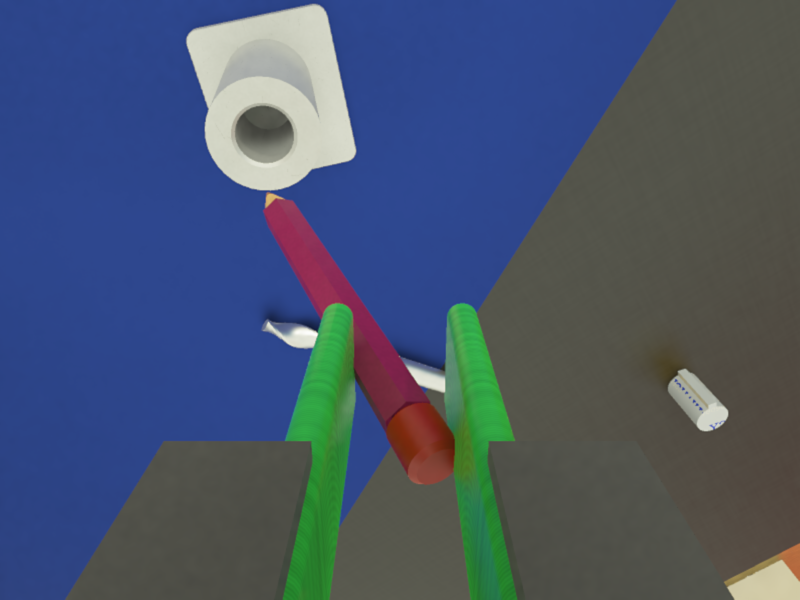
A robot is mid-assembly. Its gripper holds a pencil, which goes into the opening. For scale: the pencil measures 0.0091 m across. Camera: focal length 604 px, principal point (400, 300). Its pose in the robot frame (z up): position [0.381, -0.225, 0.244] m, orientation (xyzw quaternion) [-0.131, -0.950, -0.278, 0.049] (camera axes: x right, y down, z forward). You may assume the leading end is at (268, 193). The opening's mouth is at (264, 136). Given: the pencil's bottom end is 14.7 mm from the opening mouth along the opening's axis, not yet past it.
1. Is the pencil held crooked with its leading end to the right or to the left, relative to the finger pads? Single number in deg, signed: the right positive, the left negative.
-24.3
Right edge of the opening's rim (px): (294, 139)
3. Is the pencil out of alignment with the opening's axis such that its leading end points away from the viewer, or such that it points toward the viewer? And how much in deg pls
Toward, 1.2 degrees
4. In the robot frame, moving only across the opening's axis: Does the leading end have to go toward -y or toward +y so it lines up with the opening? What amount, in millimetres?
-y, 11.1 mm
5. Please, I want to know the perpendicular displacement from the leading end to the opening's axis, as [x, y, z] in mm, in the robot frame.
[-2.6, -11.1, 0.0]
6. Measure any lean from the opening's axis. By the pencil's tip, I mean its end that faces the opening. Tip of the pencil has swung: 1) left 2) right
1
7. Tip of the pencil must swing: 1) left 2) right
2
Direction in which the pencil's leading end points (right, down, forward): [-0.41, -0.53, 0.74]
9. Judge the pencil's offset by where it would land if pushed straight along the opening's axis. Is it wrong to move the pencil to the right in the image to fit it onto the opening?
Yes
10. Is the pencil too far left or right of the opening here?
right
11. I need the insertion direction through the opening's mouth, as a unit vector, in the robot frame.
[0.00, 0.00, -1.00]
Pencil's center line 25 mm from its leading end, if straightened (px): (266, 232)
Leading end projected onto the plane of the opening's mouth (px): (268, 175)
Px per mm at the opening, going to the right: 3.7
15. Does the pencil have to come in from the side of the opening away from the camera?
Yes
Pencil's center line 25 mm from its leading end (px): (294, 235)
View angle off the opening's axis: 16.3 degrees
